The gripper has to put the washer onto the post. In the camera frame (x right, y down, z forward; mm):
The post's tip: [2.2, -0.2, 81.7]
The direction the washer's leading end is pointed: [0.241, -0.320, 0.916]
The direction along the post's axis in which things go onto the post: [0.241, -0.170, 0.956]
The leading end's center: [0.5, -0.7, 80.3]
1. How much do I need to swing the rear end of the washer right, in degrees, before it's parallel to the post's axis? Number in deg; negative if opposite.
+0.2
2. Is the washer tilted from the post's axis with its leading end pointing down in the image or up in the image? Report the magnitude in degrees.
Up, 8.9°
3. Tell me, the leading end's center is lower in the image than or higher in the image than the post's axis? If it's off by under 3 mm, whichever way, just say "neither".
neither
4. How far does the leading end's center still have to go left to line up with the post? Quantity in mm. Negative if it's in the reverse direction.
-1
